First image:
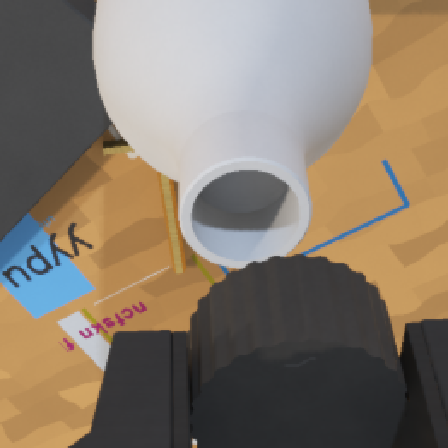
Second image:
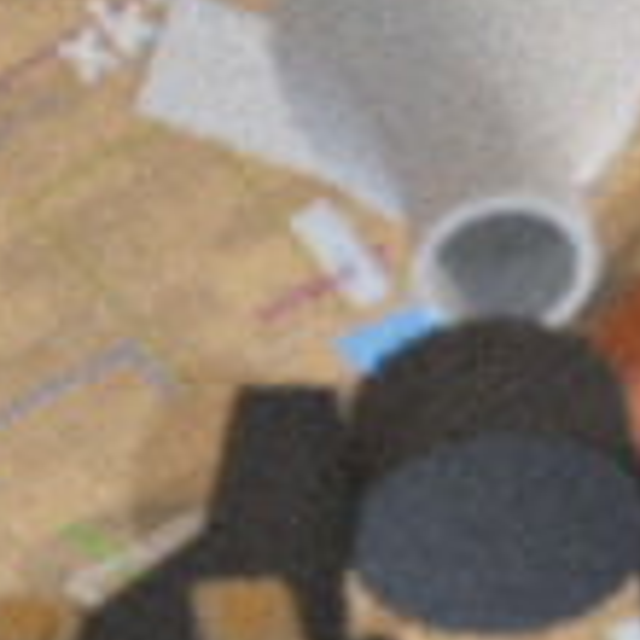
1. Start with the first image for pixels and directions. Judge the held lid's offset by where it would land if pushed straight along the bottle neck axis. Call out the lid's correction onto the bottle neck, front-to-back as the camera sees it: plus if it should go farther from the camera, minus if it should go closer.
-2 mm
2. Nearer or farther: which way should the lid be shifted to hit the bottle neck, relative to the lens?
Nearer
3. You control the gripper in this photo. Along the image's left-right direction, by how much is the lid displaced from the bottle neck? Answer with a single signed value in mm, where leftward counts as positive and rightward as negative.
-4 mm
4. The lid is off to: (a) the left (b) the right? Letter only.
b
